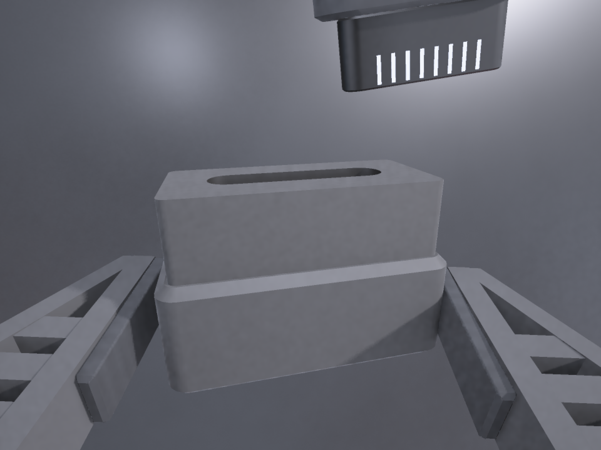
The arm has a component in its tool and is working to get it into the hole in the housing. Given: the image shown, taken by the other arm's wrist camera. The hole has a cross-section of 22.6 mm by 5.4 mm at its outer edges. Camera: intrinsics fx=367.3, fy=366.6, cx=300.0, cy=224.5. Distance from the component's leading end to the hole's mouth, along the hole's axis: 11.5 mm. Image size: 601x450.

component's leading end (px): (420, 79)
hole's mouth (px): (297, 175)
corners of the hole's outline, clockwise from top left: (208, 176), (370, 166), (387, 174), (207, 185)
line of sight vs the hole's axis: 78 deg
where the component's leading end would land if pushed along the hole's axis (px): (413, 162)
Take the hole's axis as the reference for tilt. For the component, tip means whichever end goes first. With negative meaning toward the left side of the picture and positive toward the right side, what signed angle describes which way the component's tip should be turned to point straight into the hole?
-6°
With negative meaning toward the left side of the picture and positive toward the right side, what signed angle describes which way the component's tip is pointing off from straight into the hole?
+6°
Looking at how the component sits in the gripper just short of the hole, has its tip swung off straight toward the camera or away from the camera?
Its tip has swung 9° away from the camera.
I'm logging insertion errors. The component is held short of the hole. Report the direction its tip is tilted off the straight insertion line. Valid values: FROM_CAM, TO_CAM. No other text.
FROM_CAM
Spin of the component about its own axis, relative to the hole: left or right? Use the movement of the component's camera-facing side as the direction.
left
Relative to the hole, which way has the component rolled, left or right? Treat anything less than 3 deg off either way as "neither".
left
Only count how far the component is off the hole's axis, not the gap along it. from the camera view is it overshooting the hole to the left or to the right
to the right
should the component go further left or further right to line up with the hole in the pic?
further left
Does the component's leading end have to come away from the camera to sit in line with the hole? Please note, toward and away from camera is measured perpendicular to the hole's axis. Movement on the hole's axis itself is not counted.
no
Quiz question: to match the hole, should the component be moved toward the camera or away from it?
Toward it
